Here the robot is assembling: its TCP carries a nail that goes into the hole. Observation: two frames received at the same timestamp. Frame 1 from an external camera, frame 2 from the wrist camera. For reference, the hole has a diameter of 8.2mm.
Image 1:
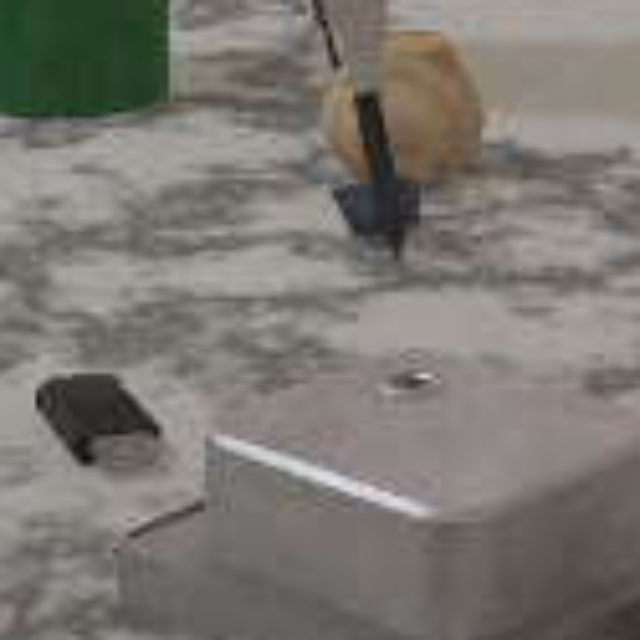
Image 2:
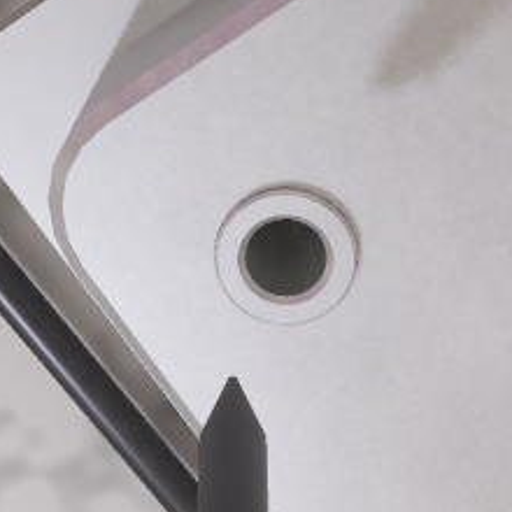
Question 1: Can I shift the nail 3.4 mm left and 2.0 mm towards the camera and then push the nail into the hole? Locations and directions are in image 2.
No. That move goes the wrong way. Tilt the nail's rear end 5.1° left and 11.6° towards the camera, pivoting on its tip. Move the nail 3.4 mm right and 2.0 mm towards the camera. Then slide it straight in.
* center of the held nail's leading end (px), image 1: (399, 262)
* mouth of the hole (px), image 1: (410, 380)
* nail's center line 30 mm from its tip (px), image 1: (372, 128)
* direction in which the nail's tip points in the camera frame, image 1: [0.19, 0.95, 0.24]
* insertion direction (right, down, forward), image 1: [0.00, 0.99, 0.14]
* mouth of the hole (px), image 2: (285, 260)
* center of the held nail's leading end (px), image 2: (232, 379)
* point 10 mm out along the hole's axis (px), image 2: (281, 299)
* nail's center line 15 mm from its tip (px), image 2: (232, 495)
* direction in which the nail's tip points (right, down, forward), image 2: [0.00, -0.65, 0.76]
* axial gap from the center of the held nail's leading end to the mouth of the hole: 24.3 mm
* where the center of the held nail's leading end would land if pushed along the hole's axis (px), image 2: (249, 274)
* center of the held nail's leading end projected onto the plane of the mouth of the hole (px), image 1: (398, 374)
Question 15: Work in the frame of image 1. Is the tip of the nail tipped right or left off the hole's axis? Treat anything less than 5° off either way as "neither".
right
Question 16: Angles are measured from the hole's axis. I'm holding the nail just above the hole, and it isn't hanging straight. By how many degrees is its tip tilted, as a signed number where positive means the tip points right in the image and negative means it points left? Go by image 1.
10.8°
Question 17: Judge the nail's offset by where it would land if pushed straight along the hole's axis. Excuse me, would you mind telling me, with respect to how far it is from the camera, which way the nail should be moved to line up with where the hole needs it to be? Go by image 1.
Nearer the camera
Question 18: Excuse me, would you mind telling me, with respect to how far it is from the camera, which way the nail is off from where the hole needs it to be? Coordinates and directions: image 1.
Too far from the camera
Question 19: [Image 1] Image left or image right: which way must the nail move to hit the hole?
Image right
